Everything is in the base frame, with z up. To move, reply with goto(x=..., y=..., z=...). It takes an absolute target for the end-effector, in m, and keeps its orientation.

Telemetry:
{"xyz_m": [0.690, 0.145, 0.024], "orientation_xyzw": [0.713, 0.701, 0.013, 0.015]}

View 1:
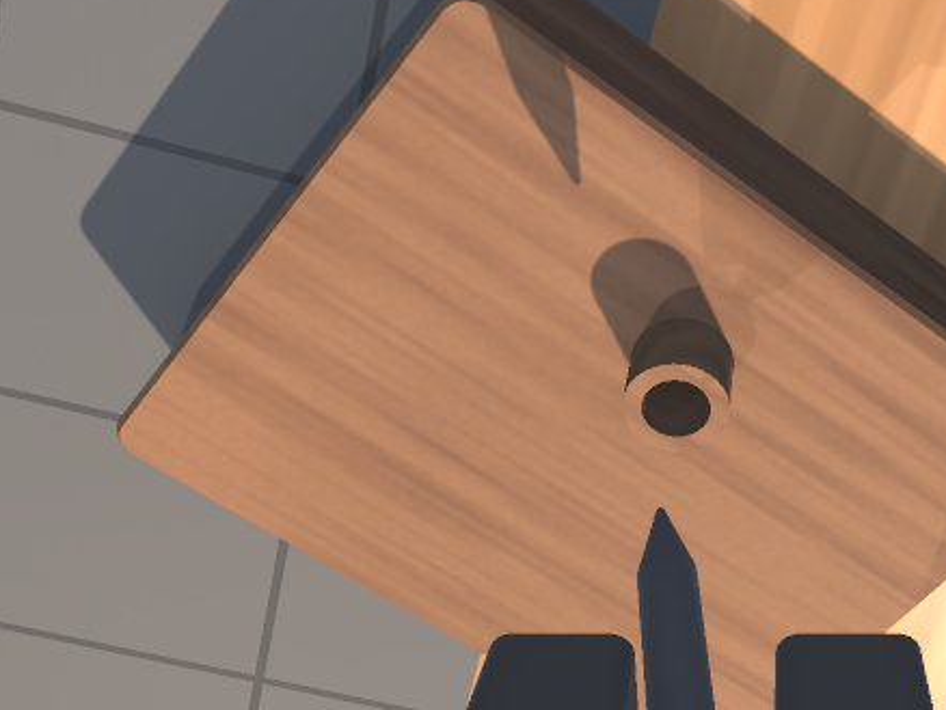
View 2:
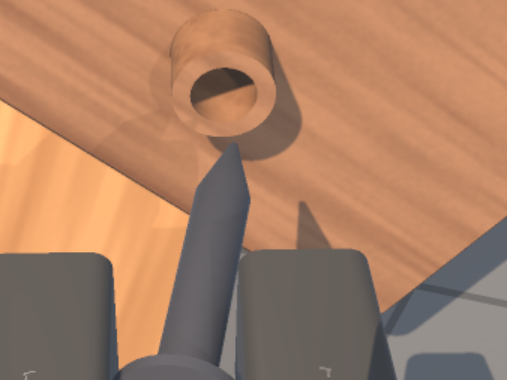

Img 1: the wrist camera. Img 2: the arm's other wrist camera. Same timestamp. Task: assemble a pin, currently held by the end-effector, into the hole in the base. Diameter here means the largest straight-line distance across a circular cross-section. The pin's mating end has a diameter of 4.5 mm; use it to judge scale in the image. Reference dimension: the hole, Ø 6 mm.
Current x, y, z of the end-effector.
[0.690, 0.145, 0.024]

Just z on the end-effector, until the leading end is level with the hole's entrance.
goto(x=0.690, y=0.145, z=0.014)
